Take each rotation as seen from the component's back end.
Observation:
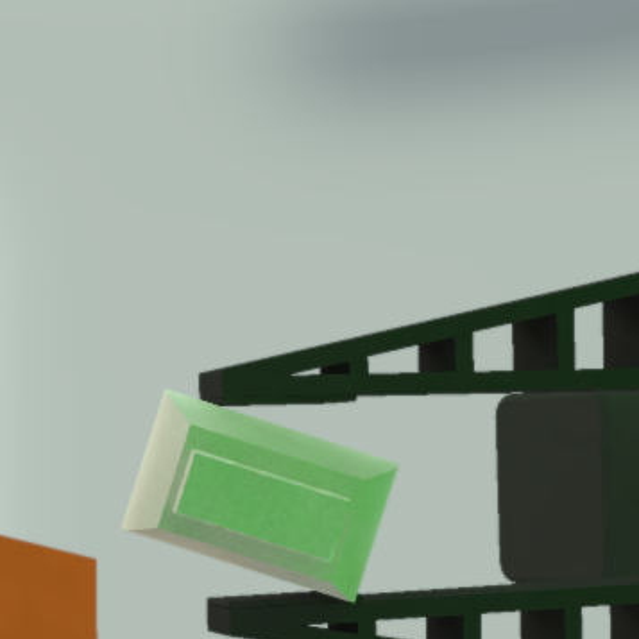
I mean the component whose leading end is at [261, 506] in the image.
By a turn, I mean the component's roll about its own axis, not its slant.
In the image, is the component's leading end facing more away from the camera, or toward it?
toward

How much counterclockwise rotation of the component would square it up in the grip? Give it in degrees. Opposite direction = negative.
-20
